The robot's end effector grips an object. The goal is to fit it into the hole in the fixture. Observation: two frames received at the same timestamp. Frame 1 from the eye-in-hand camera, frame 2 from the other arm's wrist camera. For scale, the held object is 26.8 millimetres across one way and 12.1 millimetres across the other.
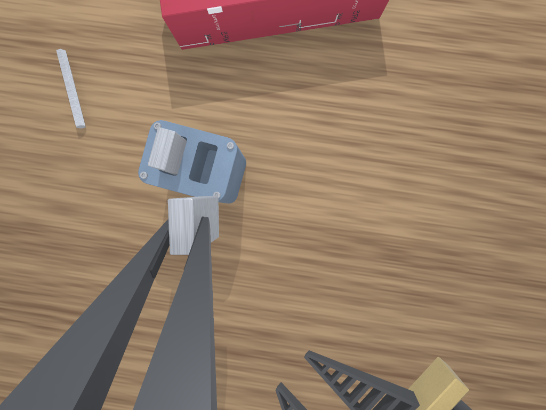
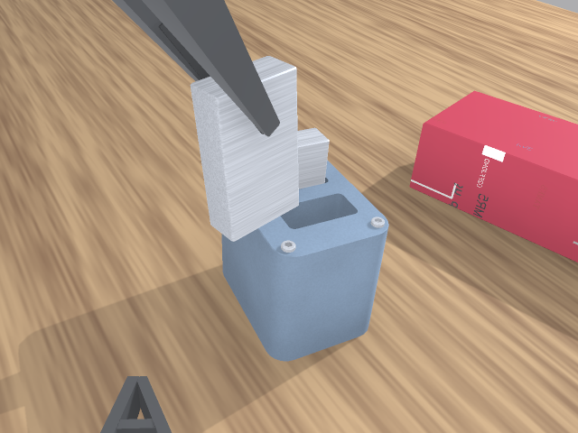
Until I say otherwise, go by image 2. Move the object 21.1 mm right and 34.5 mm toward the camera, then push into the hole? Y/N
No. That move goes the wrong way. Swing the object's rear end 4.4° right, pivoting on its leading end. Turn it 15.9° clockwise, as seen from its rear end. Move the object 21.1 mm right and 34.5 mm away from the camera. Then slide it straight in.
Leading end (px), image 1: x=209, y=216
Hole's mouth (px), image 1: x=203, y=162
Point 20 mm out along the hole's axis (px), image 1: x=194, y=157
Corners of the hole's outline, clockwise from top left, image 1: x=198, y=140, x=218, y=145, x=207, y=184, x=188, y=179
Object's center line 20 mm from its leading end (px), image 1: x=199, y=220
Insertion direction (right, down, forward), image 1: [0.02, 0.02, 1.00]
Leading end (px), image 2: x=255, y=214
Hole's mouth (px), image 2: x=317, y=210
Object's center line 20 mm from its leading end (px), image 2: x=251, y=160
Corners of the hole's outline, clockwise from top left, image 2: x=274, y=208, x=340, y=192, x=360, y=212, x=291, y=230
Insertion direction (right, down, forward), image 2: [-0.05, 0.80, 0.59]
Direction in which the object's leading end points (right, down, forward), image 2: [0.03, 0.79, 0.61]
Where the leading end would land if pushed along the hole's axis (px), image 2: x=254, y=266
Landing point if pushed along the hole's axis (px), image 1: x=217, y=216
